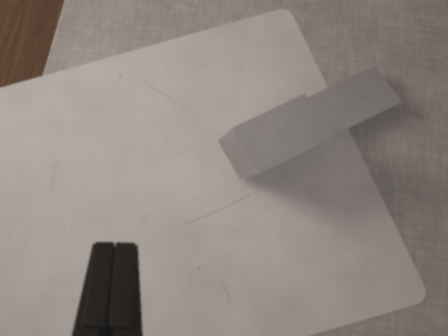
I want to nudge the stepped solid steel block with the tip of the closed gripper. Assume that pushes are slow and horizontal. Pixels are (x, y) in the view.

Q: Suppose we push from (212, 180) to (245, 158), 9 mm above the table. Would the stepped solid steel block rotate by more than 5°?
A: No.
